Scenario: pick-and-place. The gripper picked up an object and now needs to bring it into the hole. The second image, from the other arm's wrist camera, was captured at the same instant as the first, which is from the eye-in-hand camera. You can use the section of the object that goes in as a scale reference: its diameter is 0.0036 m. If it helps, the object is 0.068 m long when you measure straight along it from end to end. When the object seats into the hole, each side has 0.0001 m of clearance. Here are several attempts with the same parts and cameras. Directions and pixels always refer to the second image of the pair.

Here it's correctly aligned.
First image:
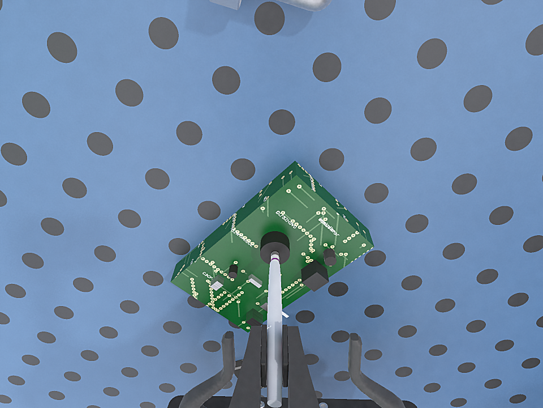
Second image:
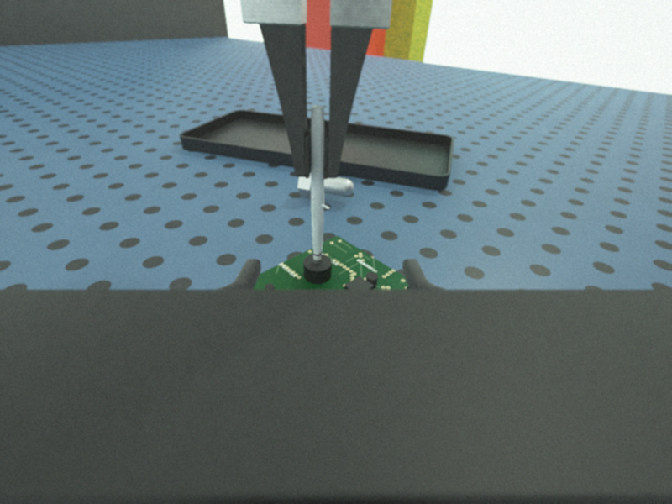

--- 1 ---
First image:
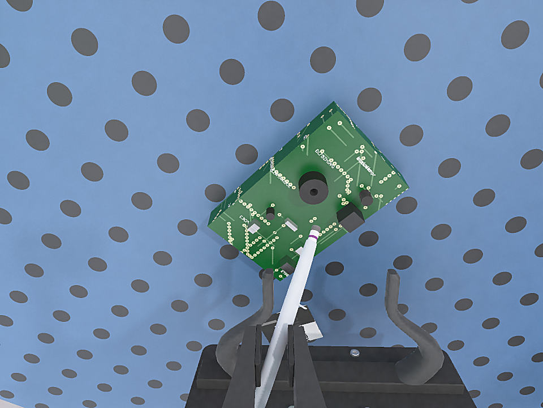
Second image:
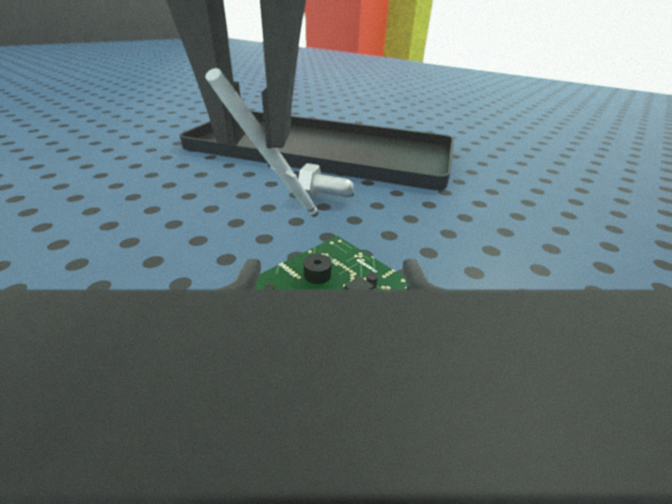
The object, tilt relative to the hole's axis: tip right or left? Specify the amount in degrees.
21° right
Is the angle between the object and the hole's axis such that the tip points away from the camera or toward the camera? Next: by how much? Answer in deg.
28° away

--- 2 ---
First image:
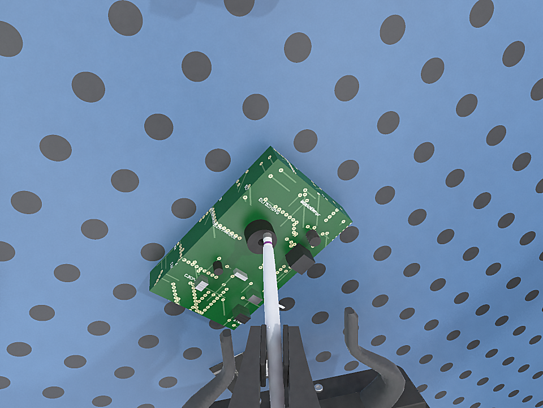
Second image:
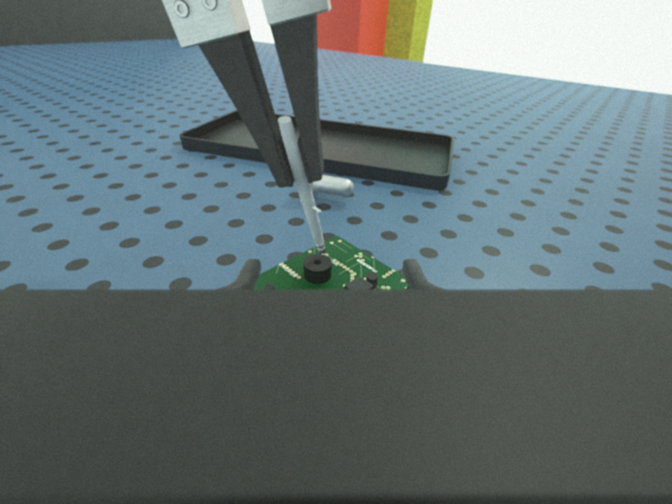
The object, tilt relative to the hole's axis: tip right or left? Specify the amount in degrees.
11° right
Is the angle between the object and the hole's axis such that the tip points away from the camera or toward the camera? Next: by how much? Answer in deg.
15° away

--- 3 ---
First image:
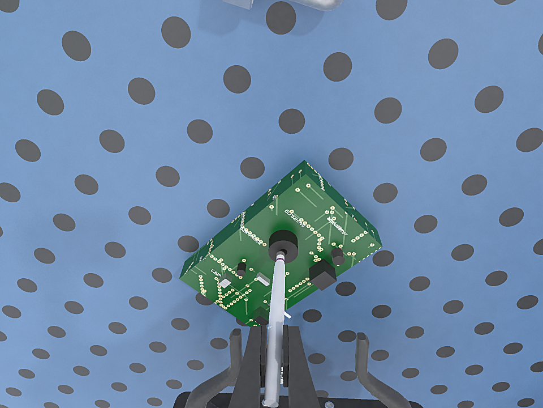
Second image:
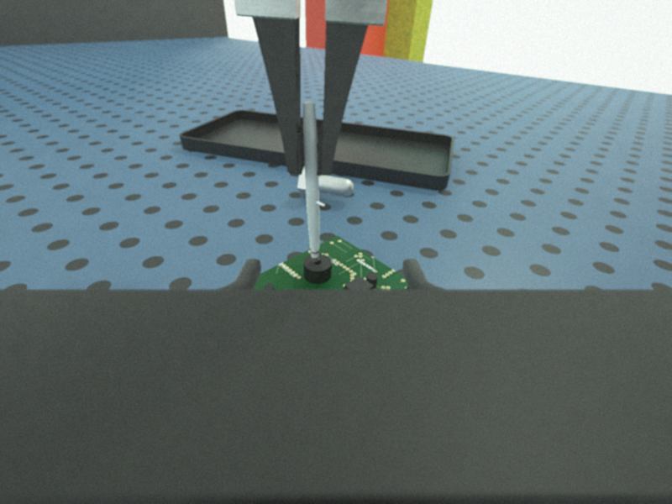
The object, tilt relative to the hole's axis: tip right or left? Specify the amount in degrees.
2° right
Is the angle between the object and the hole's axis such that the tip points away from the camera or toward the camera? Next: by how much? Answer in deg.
0°

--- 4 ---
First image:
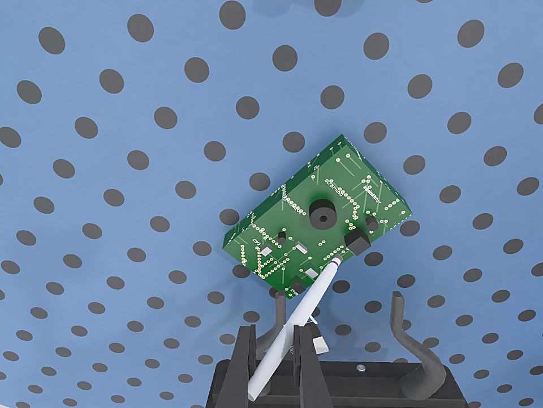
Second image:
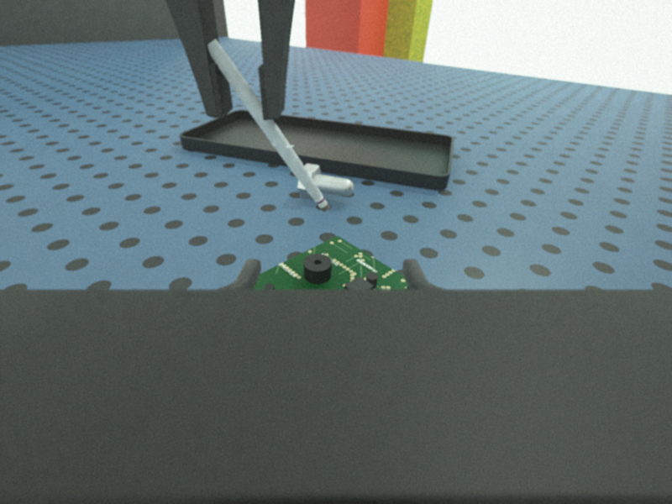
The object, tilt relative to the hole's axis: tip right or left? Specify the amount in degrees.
31° right
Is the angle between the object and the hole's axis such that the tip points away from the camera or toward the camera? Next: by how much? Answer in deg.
5° away

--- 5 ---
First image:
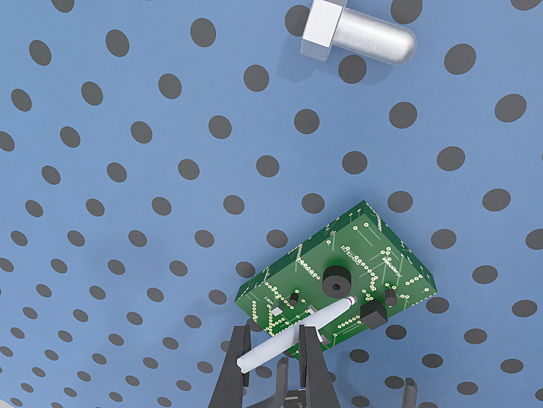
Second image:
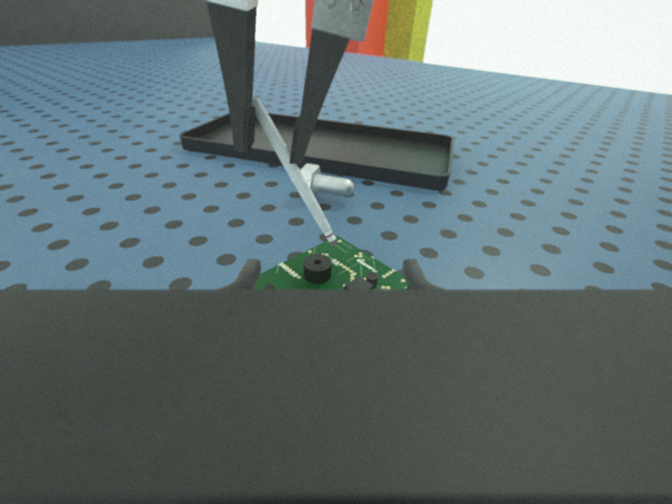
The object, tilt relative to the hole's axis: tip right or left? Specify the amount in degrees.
30° right
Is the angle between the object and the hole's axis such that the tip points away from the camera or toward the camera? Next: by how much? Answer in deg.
18° toward
